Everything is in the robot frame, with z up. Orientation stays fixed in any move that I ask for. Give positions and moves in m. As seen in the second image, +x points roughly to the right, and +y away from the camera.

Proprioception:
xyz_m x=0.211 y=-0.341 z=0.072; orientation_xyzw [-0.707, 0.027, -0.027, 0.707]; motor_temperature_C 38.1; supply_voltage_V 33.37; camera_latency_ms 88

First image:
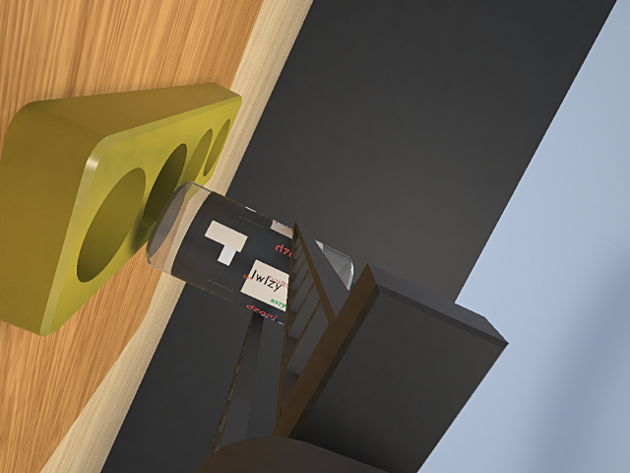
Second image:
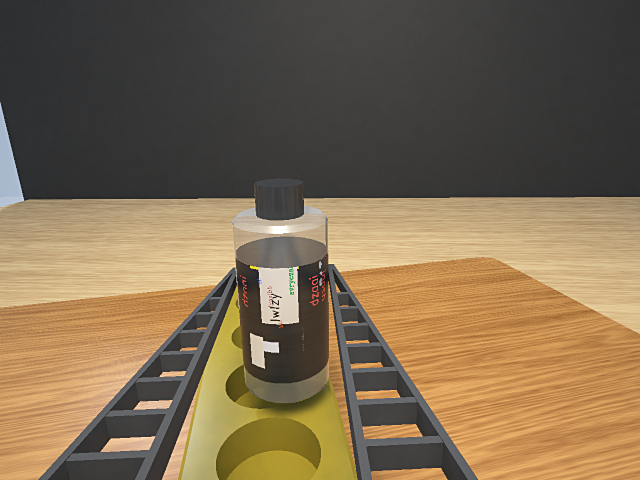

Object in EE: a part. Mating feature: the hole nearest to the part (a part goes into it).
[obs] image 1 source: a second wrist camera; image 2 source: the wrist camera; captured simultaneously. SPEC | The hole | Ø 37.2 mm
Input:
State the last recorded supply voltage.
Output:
33.37 V
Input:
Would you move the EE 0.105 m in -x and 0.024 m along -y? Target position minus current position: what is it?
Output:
x=-0.105 y=-0.024 z=0.000
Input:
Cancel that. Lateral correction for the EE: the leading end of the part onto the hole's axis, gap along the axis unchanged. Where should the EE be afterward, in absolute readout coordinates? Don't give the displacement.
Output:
x=0.202 y=-0.332 z=0.072
